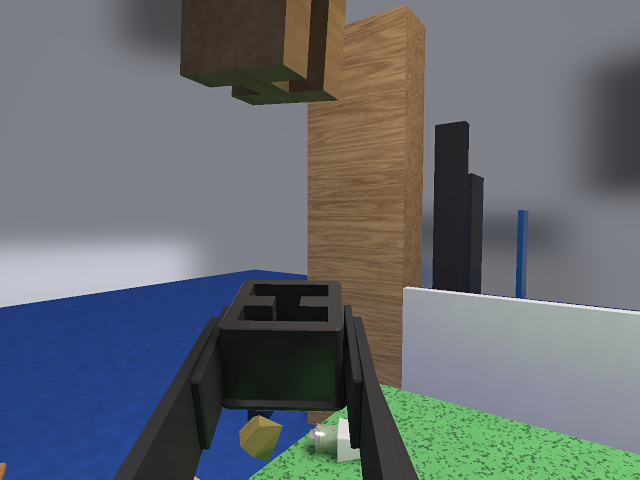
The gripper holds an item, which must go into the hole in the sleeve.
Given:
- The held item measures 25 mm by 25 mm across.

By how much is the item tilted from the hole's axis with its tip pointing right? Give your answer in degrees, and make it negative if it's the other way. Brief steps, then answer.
Tip at (265, 88)
10 mm back along its center line: (267, 41)
If it were straight, that would be at (263, 38)
The difference has a component of 4.1 px right
At about 4.68 px/mm, that's 4.1 / 4.68 = 0.9 mm
Its tail end leans asin(0.9 / 10) = 5° that way, so its tip points left
=> -5
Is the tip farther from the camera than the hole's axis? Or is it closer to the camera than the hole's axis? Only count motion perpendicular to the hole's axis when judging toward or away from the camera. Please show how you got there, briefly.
Tip at (265, 88), hole at (287, 300)
Gap along the axis ≈ 59.9 mm
Pushed straight in, it lands at (274, 330)
Its miss has a component of 28.3 px closer to the camera
Scale that way ≈ 1.63 px/mm
Offset = 28.3 / 1.63 = 17.4 mm
=> closer
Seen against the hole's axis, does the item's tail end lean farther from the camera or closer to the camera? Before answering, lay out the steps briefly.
If it were straight, the item would be seen about 95° from end-on
It's seen about 105° from end-on
Its tail end leans 105 - 95 = 10° farther from the camera, so its tip points closer to the camera
=> farther
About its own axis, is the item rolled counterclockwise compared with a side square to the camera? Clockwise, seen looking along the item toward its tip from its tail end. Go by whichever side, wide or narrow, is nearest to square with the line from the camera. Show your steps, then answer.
Across its tip, its midline runs from (221, 92) to (315, 84)
Square to the camera, that would run from (206, 82) to (320, 95)
So it's rolled about 35° clockwise
=> no
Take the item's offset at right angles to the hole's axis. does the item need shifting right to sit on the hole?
yes
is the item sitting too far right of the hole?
no
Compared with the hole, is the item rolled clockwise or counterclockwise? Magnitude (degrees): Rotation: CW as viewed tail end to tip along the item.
clockwise, 25 deg
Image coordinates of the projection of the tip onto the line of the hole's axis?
(281, 95)
